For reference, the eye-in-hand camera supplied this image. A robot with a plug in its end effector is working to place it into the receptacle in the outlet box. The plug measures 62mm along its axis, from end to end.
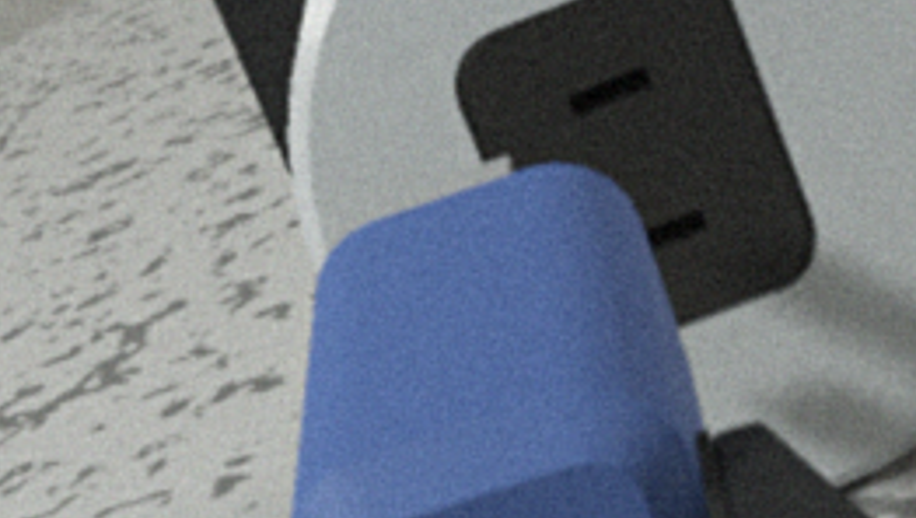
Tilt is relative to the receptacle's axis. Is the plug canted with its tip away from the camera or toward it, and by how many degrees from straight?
Tip toward the camera, 3°
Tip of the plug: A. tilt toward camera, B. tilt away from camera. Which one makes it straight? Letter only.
B
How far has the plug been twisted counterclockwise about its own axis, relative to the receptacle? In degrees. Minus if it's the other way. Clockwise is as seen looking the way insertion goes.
-3
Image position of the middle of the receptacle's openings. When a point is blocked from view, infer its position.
(638, 164)
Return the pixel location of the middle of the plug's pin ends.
(499, 253)
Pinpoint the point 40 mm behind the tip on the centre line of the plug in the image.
(514, 467)
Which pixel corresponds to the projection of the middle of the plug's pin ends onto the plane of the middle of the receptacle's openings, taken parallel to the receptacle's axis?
(494, 196)
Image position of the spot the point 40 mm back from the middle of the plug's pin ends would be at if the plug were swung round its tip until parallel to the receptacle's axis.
(515, 439)
